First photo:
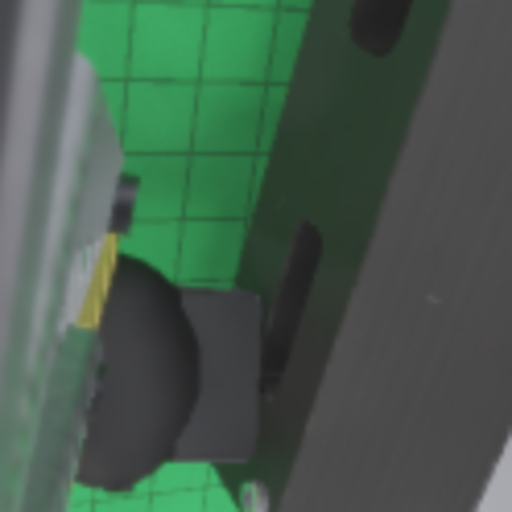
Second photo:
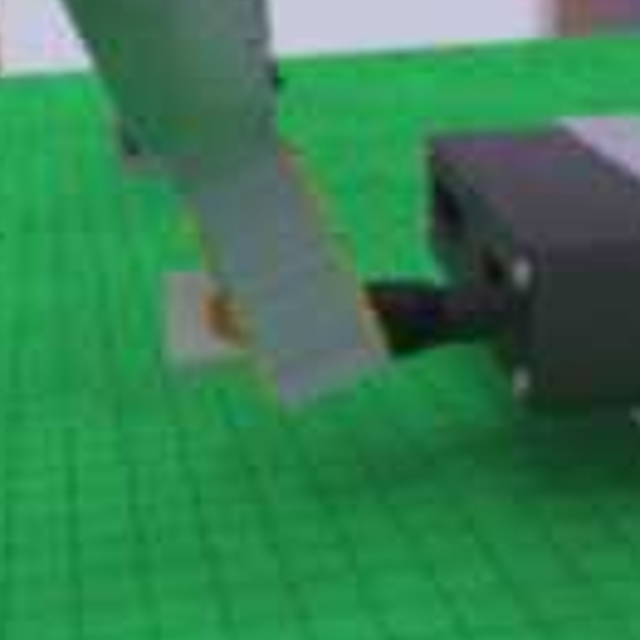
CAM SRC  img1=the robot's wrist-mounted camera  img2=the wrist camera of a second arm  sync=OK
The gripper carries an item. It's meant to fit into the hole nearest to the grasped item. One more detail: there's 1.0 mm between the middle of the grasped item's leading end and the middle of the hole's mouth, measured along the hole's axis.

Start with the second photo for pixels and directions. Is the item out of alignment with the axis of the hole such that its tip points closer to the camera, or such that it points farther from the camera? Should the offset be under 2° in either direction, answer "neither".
neither
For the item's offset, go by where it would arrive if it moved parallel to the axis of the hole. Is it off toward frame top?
No
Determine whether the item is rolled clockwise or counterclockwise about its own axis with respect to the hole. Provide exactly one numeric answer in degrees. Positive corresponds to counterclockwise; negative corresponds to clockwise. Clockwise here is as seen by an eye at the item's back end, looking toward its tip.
30.5
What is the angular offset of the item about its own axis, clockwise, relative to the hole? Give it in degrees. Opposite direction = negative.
-30.5
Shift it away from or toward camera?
Away
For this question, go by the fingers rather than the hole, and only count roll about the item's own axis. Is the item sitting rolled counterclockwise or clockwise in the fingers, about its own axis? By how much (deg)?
25.3° counterclockwise
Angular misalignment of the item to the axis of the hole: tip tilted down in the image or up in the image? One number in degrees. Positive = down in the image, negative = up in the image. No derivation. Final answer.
-0.7
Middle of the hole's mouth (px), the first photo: (285, 311)
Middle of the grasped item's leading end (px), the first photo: (248, 376)
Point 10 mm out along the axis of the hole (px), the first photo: (216, 307)
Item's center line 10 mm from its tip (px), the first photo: (182, 373)
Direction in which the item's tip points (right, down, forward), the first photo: [0.92, 0.05, 0.40]
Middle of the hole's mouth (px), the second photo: (496, 279)
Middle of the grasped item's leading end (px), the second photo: (502, 311)
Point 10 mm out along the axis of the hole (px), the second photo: (441, 283)
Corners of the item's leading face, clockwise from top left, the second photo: (511, 278), (515, 313), (495, 342), (491, 310)
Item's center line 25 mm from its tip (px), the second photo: (360, 321)
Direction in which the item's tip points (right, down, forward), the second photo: [1.00, -0.07, 0.01]
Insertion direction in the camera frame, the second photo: [1.00, -0.06, 0.02]
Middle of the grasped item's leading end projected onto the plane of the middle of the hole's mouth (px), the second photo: (508, 311)
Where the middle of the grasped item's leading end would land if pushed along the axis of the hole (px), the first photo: (255, 376)
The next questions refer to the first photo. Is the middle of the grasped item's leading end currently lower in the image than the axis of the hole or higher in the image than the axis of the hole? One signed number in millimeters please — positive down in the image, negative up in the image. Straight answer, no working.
9
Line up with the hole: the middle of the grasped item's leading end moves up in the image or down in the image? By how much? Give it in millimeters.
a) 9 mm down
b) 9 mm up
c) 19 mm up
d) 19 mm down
b
